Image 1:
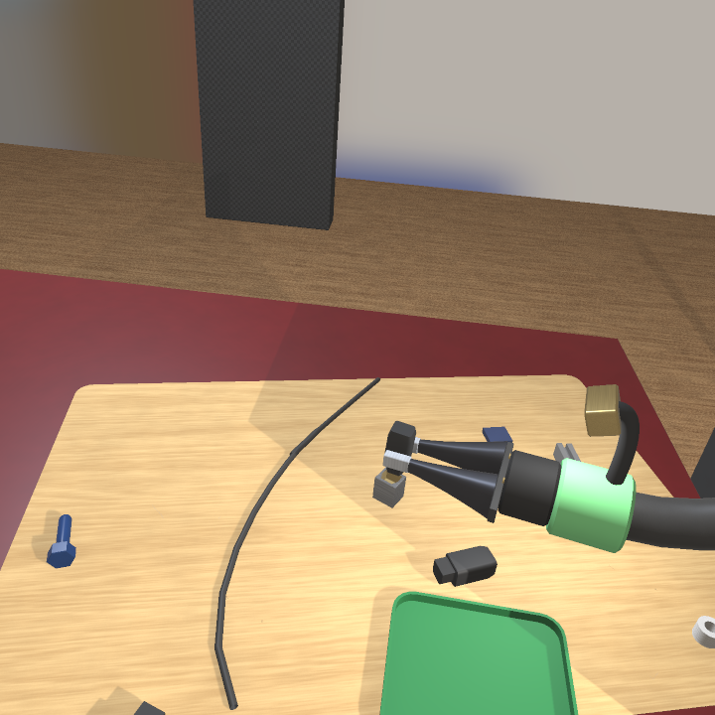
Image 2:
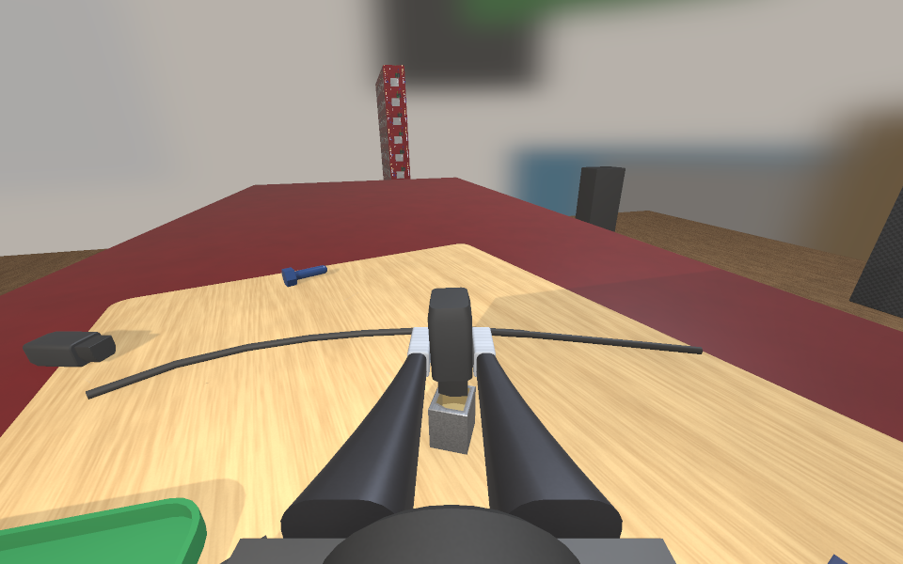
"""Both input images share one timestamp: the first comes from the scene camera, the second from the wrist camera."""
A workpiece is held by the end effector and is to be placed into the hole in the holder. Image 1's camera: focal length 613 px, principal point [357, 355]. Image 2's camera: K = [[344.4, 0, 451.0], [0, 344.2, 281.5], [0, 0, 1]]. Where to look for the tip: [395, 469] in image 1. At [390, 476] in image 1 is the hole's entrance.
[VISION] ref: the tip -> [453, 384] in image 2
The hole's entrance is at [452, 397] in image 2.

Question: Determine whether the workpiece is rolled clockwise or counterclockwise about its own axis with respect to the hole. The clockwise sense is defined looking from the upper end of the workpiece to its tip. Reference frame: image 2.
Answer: Counterclockwise
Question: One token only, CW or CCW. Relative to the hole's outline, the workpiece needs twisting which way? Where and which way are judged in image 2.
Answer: CW
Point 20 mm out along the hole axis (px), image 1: [392, 460]
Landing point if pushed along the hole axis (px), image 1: [394, 477]
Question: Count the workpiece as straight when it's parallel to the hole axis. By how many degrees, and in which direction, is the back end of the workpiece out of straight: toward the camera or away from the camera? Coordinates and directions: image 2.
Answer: 3°, toward the camera
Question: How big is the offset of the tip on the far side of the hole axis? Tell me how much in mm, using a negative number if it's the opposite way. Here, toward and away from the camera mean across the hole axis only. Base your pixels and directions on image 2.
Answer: -3.2
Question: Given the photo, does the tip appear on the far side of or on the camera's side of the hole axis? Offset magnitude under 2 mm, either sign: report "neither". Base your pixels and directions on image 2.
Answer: Camera's side
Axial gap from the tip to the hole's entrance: 10.4 mm
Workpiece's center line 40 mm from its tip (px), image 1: [401, 436]
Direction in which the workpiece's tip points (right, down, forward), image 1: [-0.11, 0.83, 0.55]
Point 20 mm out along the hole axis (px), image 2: [452, 365]
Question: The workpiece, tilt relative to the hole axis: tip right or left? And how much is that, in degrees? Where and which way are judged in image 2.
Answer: Right, 1°
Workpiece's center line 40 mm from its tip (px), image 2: [450, 316]
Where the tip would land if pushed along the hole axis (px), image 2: [453, 401]
